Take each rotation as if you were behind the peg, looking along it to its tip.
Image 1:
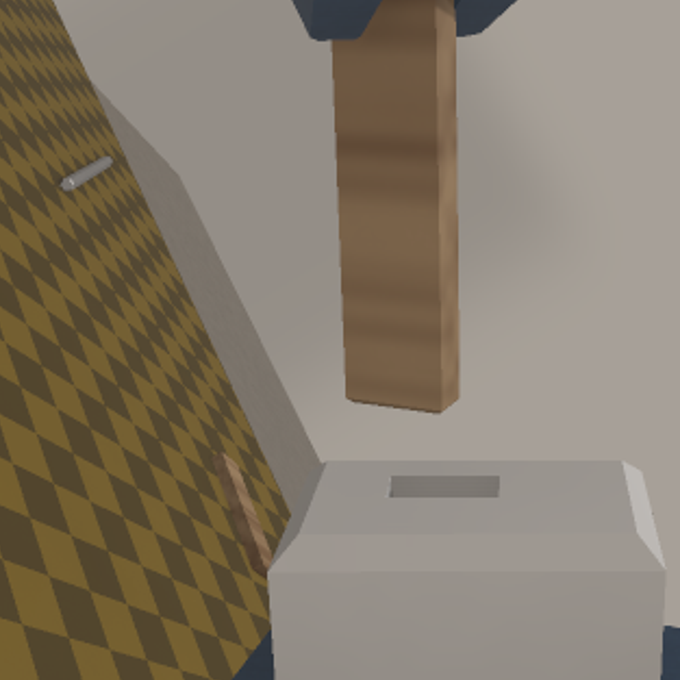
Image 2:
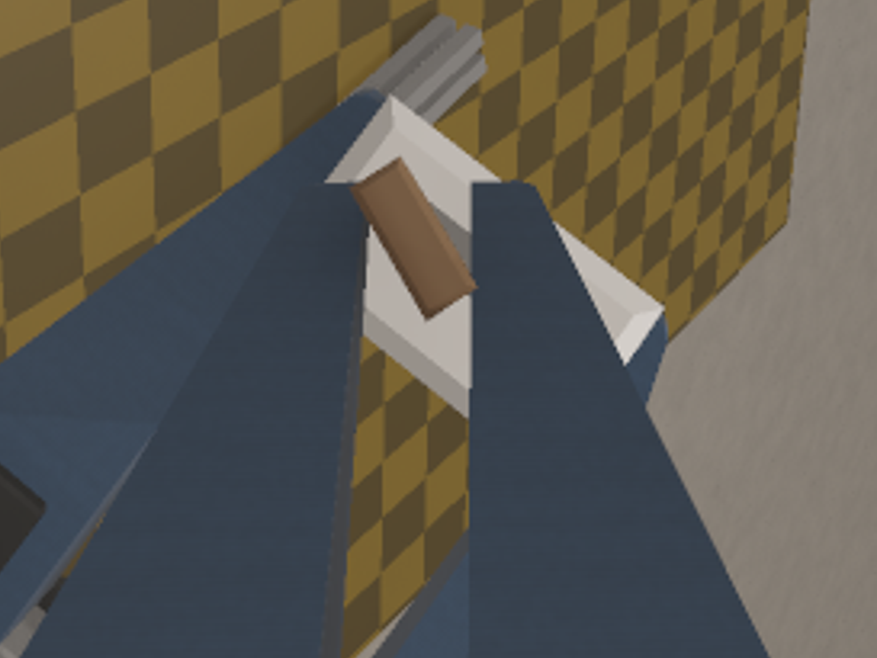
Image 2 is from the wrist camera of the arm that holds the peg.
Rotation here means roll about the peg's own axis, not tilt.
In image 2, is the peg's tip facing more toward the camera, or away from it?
away

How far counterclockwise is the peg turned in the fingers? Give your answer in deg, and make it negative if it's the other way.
32
